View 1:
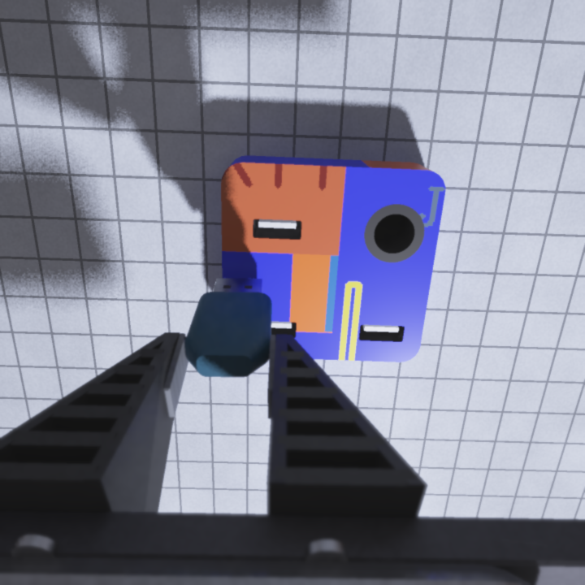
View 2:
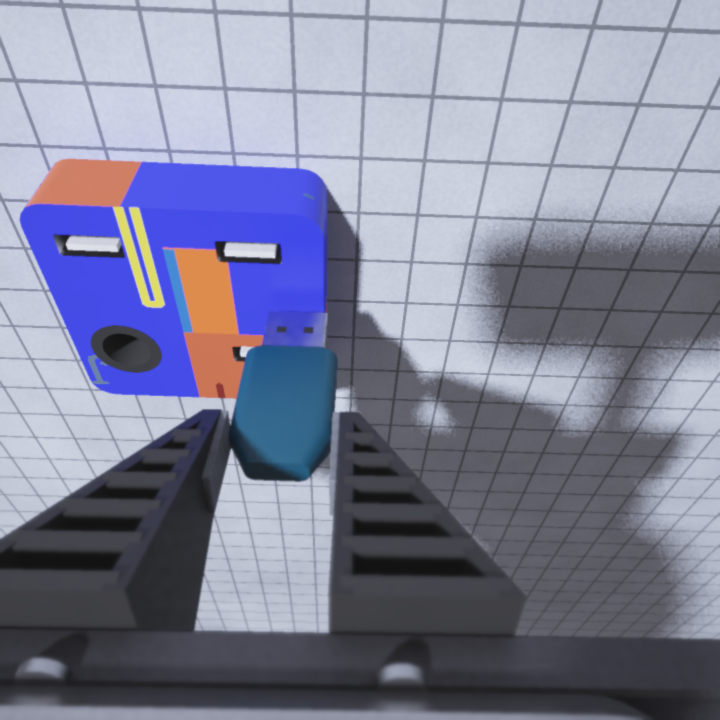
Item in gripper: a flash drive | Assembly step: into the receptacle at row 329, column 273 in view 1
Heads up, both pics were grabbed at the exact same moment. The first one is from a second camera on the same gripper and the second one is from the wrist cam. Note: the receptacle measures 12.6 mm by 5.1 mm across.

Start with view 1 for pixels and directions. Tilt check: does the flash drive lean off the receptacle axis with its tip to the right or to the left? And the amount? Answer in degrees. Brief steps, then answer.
Tip at (239, 285)
30 mm back along its center line: (228, 345)
If it were straight, that would be at (226, 338)
The difference has a component of 2.8 px to the right
At about 4.88 px/mm, that's 2.8 / 4.88 = 0.6 mm
Its tail end leans asin(0.6 / 30) = 1° that way, so its tip points to the left
So: left, 1°

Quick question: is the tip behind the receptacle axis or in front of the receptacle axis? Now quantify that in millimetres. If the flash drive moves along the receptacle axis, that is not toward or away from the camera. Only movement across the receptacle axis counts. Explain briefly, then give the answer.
View 1: tip at (239, 285), receptacle at (273, 329)
View 2: tip at (298, 319), receptacle at (248, 252)
Let g be the gap along the axis, d the offset away from view 1's camera, and s the offset to the right in view 1
s ≈ -10.8 mm
In view 1 it looks -10.9 mm out along the axis: 0.44 g + 0.89 d + 0.08 s = -10.9
In view 2 it looks 10.7 mm out along the axis: 0.62 g - 0.77 d + 0.12 s = 10.7
Solving: g = 3.3 mm, d = -12.9 mm
So: in front, 12.9 mm

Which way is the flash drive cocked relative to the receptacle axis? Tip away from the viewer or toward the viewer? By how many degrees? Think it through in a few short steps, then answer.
If it were straight, the flash drive would be seen about 22° from end-on
It's seen about 25° from end-on
Its tail end leans 25 - 22 = 3° away from the viewer, so its tip points toward the viewer
So: toward, 3°
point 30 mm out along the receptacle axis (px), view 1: (270, 388)
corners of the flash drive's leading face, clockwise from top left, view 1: (216, 277), (262, 278), (262, 293), (217, 293)
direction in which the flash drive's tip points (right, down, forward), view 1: [-0.01, -0.43, 0.90]
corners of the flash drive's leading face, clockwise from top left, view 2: (268, 310), (327, 312), (327, 328), (270, 327)
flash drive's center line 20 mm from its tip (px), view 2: (288, 391)
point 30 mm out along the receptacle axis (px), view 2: (223, 369)
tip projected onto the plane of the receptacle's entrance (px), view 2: (299, 308)
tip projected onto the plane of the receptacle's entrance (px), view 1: (240, 281)
